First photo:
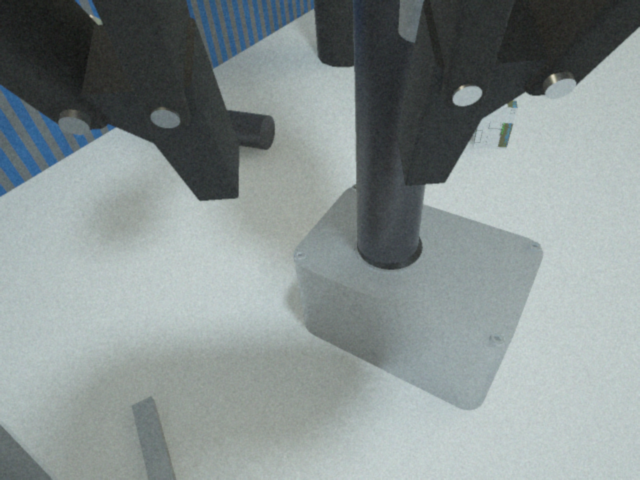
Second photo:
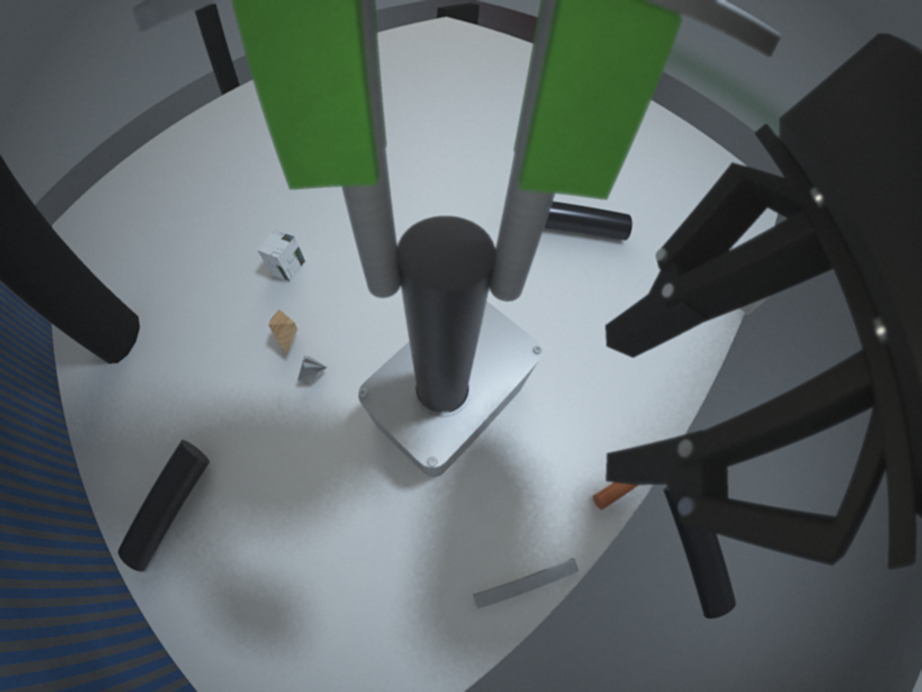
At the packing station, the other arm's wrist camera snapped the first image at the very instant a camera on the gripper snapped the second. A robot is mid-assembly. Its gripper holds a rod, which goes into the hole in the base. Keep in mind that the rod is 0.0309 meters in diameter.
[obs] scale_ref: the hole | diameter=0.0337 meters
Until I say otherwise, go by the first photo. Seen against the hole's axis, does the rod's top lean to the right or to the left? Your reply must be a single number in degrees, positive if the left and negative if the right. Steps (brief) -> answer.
Tip at [387, 240]
50 mm back along its center line: [391, 159]
If it were straight, that would be at [391, 159]
The difference has a component of 0.0 px to the right
At about 2.35 px/mm, that's 0.0 / 2.35 = 0.0 mm
Its top leans asin(0.0 / 50) = 0° that way
Answer: 0
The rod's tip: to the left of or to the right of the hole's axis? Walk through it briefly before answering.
Tip at [387, 240], hole at [389, 245]
Gap along the axis ≈ 3.5 mm
Pushed straight in, it lands at [387, 245]
Its miss has a component of 2.4 px to the left
Scale that way ≈ 1.96 px/mm
Offset = 2.4 / 1.96 = 1.2 mm
Answer: Left
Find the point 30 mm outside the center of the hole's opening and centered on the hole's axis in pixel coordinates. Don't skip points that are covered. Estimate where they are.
[392, 201]
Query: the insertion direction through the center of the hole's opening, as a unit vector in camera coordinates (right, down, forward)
[0.07, 0.68, 0.73]
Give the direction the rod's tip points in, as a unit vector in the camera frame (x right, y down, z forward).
[0.07, 0.68, 0.73]
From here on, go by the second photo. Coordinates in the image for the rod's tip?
[442, 387]
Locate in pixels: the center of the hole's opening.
[442, 387]
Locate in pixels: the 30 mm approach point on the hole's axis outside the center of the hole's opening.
[442, 370]
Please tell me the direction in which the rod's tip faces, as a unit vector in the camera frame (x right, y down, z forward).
[-0.06, 0.43, 0.90]
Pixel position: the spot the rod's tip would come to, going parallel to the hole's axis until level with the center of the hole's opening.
[442, 389]
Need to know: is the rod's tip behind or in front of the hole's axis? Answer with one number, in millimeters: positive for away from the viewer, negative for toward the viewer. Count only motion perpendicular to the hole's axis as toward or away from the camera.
-1.2
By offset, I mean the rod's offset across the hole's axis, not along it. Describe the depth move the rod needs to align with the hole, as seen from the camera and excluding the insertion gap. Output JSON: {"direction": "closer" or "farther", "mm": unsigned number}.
{"direction": "farther", "mm": 1.2}
